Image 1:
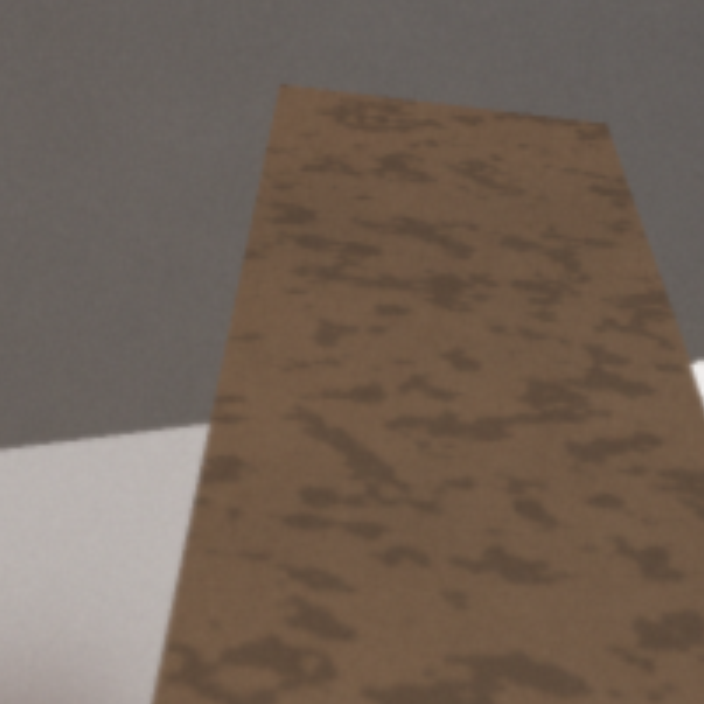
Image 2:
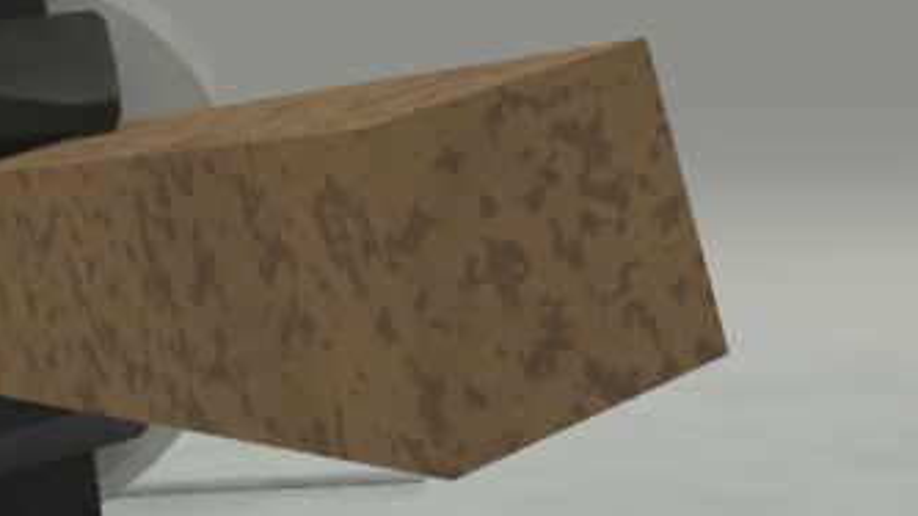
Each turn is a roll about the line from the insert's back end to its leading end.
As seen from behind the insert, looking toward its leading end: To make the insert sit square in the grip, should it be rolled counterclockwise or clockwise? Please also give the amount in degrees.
7° counterclockwise
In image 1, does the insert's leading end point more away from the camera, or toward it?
away
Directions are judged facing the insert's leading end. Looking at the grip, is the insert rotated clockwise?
no
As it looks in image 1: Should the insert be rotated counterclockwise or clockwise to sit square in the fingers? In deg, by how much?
7° counterclockwise
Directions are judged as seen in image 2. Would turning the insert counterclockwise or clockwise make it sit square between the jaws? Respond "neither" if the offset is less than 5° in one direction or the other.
clockwise
